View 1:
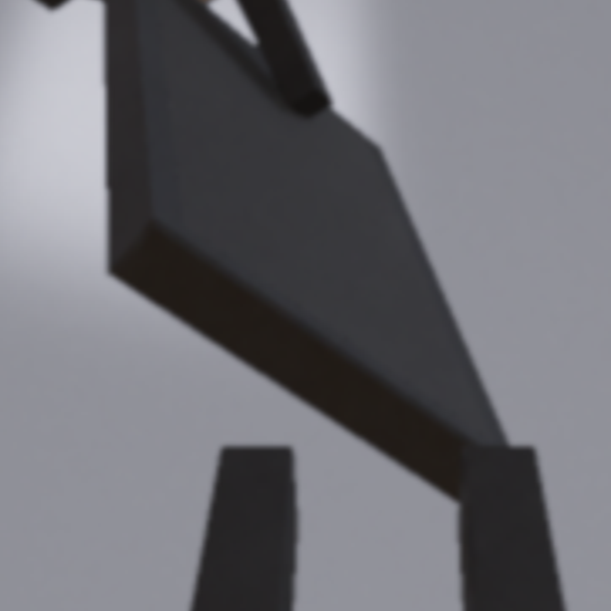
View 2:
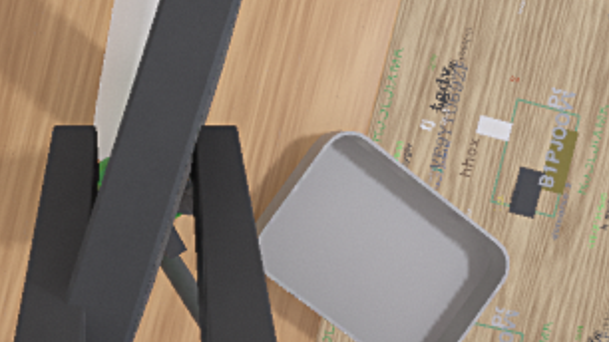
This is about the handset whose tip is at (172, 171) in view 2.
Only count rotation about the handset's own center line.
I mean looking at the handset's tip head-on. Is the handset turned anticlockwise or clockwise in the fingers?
anticlockwise

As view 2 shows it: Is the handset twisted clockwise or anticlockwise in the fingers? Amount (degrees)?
18 degrees clockwise

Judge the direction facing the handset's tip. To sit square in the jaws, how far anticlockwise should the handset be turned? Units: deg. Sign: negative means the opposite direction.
-18

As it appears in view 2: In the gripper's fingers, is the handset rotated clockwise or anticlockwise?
clockwise

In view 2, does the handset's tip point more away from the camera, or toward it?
away
